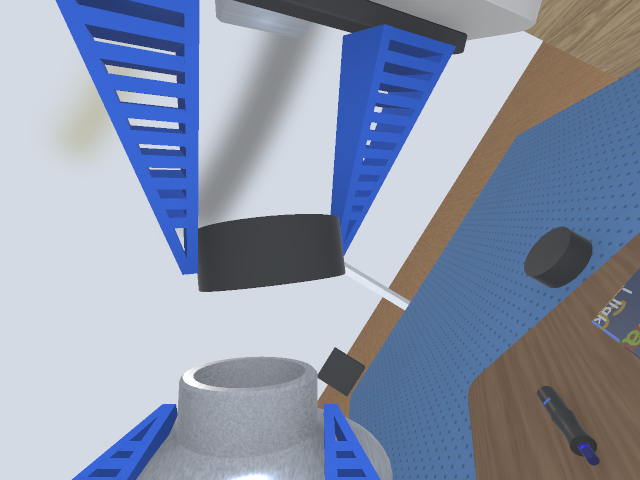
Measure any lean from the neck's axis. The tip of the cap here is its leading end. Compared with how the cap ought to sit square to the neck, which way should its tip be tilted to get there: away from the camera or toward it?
Toward it
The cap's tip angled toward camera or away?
away
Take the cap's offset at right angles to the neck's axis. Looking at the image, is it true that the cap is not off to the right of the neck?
No
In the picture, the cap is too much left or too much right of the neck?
Too much right
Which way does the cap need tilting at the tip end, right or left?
Left
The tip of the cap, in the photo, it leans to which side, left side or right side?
right
